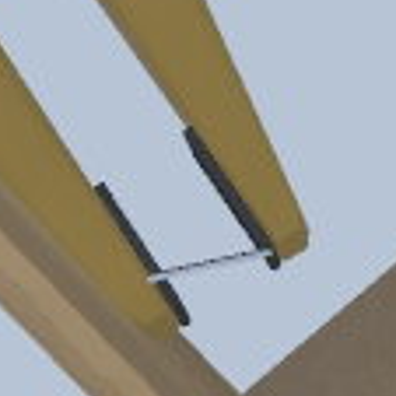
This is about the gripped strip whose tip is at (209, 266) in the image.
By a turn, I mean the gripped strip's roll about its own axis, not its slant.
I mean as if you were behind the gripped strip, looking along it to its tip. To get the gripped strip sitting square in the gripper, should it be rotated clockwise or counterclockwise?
Clockwise

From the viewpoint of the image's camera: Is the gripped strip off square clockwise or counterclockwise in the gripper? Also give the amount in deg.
Clockwise, 19.9 degrees
